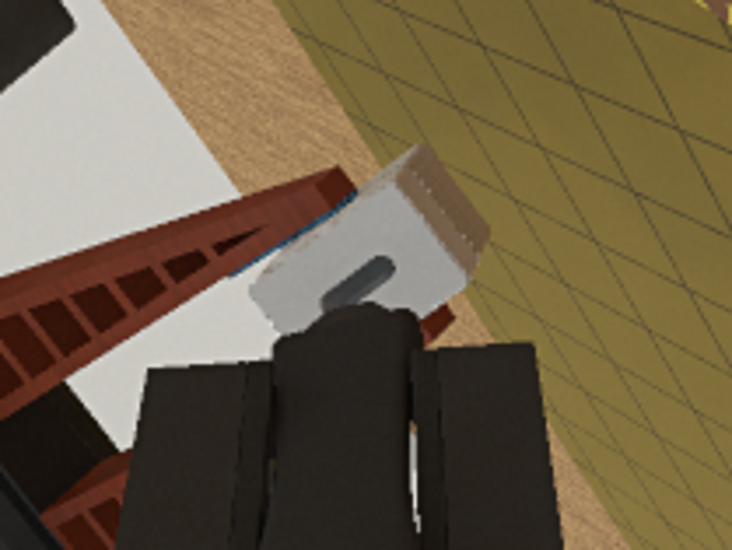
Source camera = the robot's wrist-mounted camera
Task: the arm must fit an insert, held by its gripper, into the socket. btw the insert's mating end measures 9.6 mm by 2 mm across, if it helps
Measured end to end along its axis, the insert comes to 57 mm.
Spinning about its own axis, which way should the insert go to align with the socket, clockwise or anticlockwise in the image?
It should go anticlockwise.

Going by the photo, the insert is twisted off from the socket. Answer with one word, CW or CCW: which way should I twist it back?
CCW

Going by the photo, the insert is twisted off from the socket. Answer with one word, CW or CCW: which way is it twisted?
CW

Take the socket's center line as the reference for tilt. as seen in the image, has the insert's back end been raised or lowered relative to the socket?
it's been lowered.

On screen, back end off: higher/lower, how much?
Lower, 6.4°

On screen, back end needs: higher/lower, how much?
Higher, 6.4°

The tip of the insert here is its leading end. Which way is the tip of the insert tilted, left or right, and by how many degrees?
Left, 9.7 degrees

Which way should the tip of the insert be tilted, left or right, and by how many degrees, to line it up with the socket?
Right, 9.7 degrees

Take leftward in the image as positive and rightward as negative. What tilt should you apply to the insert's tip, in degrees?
-9.7°

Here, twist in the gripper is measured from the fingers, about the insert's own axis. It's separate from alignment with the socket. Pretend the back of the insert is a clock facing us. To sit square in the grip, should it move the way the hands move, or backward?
It should move the way the hands move, 10.1°.

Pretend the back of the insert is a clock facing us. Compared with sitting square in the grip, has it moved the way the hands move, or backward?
It has moved backward, 10.1°.

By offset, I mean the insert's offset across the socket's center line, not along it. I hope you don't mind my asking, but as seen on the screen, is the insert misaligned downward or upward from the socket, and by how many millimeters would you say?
Upward, 11.5 mm

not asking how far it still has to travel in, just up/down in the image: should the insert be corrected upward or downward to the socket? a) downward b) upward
a

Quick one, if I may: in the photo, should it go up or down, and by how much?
Down, 11.5 mm

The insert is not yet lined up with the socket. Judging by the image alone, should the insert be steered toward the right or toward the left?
Toward the left

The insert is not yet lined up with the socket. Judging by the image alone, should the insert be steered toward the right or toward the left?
Toward the left

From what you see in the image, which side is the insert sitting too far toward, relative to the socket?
The right
